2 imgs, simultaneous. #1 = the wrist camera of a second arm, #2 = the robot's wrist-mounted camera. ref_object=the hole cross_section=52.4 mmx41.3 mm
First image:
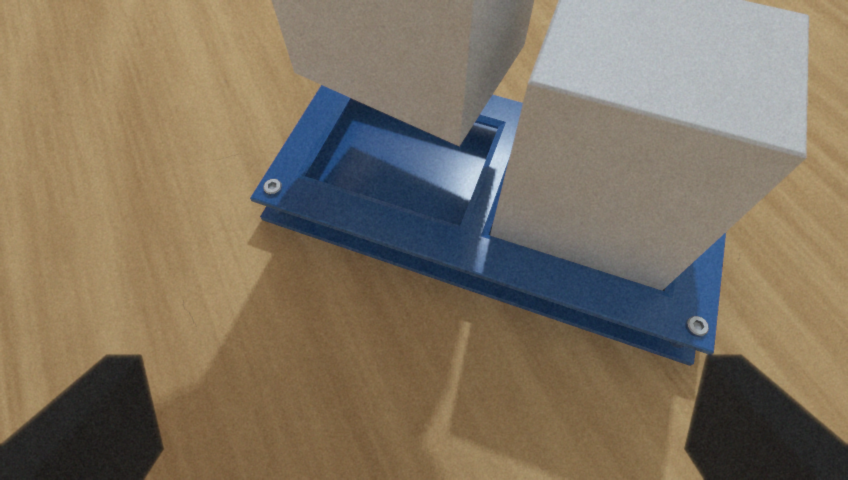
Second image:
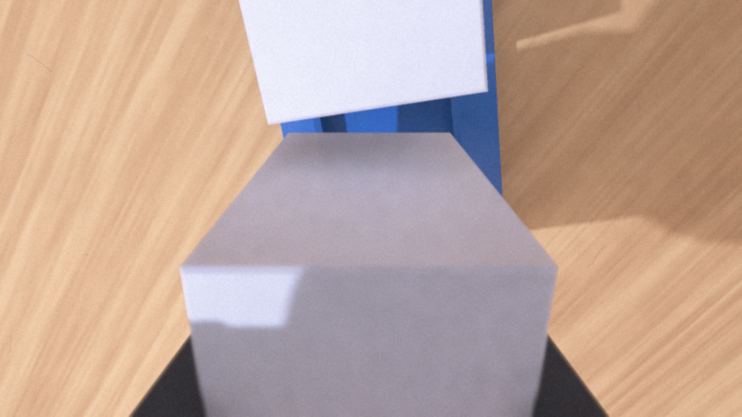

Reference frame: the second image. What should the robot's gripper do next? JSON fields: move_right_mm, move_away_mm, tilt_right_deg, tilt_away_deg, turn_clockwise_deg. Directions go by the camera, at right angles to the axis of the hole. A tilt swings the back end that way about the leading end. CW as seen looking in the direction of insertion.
{"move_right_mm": 7.7, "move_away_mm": -1.2, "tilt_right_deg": -2, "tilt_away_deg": 1, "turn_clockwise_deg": -9}
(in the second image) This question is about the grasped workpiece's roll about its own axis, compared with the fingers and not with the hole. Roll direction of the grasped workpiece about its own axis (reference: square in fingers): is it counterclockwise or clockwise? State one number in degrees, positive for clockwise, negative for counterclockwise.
0
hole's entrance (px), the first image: [404, 148]
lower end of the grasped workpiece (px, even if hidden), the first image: [411, 60]
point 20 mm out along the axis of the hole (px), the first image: [402, 105]
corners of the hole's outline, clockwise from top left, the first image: [356, 84], [498, 124], [460, 223], [304, 174]
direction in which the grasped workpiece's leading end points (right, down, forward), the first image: [0.00, 0.44, 0.90]
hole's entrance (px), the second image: [395, 187]
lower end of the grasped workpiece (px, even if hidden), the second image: [369, 226]
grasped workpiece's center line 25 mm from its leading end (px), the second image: [369, 271]
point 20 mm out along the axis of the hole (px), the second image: [396, 209]
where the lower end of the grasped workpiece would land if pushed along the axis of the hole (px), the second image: [372, 190]
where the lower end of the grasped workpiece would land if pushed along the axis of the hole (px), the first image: [412, 131]
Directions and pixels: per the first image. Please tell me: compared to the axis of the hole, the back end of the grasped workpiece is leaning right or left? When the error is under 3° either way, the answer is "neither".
neither
